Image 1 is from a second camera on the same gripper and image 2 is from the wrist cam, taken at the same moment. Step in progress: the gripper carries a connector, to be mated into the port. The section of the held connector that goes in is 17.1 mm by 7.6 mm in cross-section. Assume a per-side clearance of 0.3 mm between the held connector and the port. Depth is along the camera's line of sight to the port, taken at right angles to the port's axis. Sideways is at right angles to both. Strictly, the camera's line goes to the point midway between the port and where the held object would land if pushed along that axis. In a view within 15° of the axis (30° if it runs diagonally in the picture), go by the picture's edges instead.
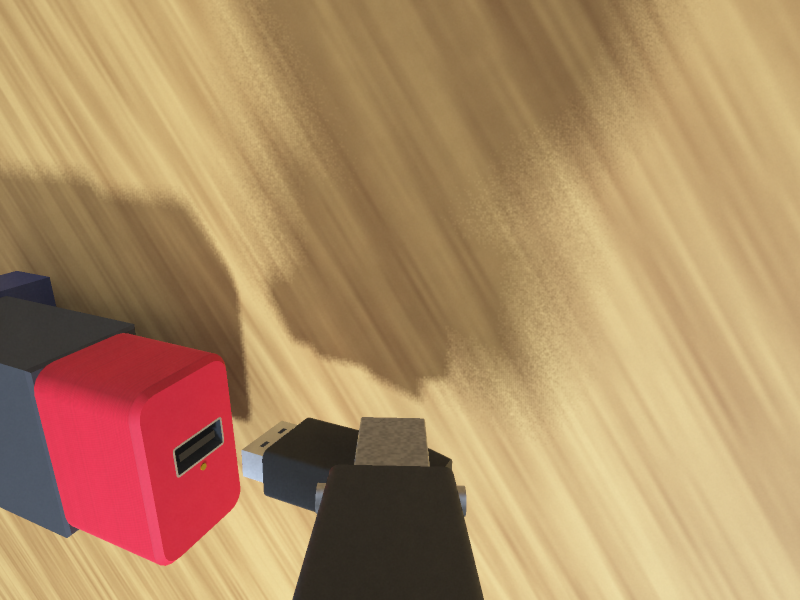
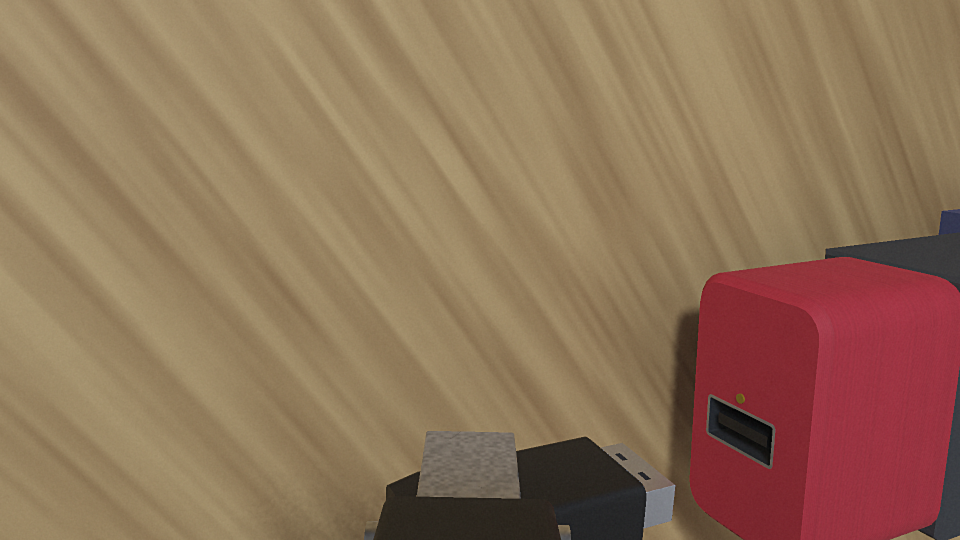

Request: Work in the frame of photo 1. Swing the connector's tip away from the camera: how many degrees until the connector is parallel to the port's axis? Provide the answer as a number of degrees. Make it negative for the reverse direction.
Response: +1

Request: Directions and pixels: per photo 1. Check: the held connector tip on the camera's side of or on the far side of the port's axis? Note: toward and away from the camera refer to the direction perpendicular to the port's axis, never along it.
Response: camera's side

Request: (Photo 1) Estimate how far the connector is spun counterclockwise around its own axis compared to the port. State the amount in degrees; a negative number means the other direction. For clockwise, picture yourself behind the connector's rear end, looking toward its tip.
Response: -4

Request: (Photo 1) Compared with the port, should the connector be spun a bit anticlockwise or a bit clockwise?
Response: anticlockwise

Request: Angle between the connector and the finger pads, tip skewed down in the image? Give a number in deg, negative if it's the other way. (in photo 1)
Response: 0

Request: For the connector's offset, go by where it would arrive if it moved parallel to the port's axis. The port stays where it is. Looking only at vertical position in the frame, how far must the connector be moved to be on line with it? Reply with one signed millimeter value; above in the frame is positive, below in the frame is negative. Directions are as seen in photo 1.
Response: -5 mm

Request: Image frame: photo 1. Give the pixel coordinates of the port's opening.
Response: (199, 446)

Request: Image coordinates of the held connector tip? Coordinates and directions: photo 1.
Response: (262, 447)

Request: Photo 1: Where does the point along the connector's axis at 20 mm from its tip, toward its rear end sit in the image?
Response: (327, 466)

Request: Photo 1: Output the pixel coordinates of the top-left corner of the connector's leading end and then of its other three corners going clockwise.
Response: (240, 449), (281, 420), (282, 444), (242, 476)

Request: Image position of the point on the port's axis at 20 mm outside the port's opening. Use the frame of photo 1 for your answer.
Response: (256, 464)

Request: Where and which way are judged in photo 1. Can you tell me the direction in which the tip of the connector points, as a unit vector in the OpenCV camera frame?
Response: [-0.91, -0.14, 0.39]

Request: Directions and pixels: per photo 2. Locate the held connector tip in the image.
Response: (646, 479)

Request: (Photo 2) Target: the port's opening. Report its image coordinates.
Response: (738, 430)

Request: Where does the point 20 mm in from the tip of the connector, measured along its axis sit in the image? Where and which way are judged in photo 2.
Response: (556, 502)

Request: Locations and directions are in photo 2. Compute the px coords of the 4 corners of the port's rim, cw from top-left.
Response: (710, 396), (773, 427), (769, 466), (708, 432)

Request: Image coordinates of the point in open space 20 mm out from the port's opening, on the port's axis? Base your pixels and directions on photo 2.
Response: (659, 449)

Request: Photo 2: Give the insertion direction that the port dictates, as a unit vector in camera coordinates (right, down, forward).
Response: [0.90, -0.10, 0.42]

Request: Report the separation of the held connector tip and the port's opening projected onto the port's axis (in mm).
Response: 23 mm

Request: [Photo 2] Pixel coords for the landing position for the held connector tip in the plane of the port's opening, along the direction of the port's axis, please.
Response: (736, 456)

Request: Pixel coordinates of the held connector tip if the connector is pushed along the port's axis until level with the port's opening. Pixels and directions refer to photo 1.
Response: (197, 427)
